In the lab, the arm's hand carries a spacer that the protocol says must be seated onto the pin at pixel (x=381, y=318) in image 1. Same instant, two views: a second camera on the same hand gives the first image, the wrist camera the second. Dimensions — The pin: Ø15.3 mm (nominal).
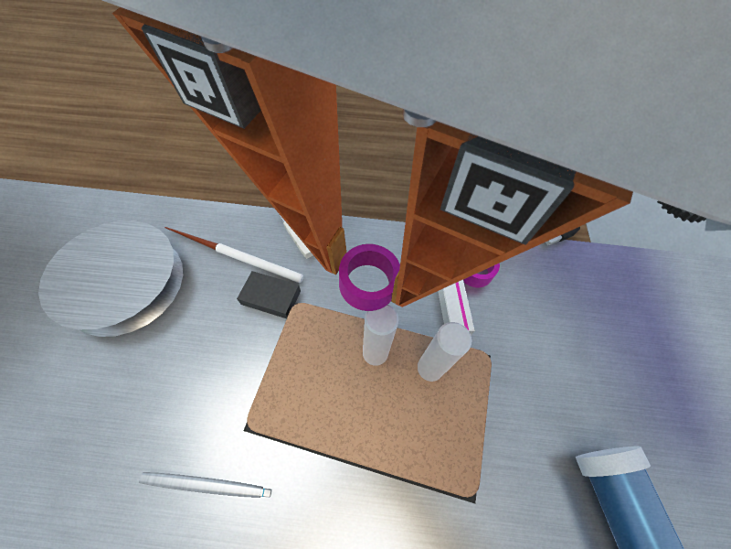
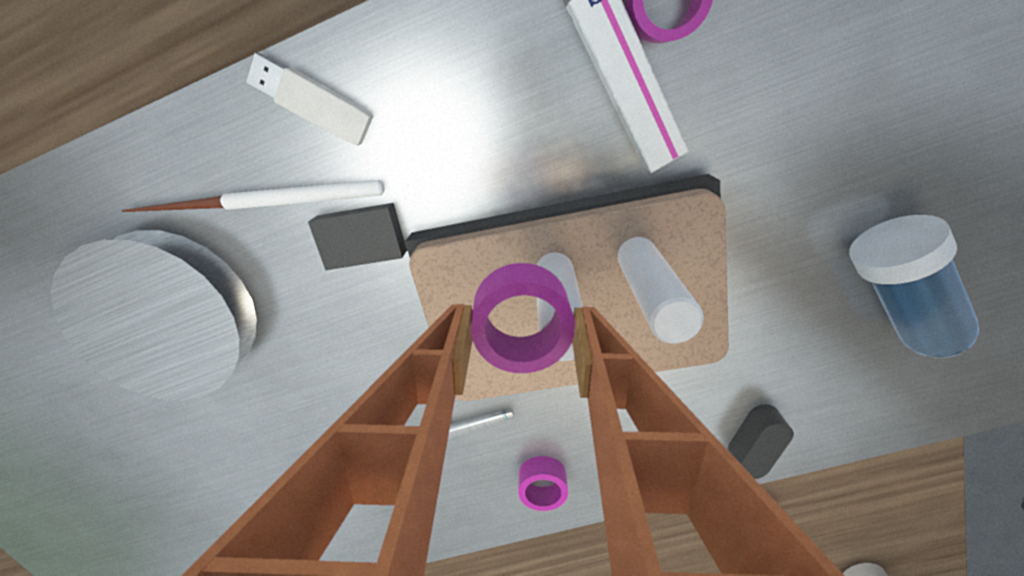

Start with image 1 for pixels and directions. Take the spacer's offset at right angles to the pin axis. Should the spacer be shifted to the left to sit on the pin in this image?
No
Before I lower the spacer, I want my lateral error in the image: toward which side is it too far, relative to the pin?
The left.
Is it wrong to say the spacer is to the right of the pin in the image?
Yes
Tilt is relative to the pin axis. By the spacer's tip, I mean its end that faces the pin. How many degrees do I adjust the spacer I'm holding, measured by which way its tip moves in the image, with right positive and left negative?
3°
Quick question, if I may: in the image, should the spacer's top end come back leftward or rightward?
It should come back 3° leftward.
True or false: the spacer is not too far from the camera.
False
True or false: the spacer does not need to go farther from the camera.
True
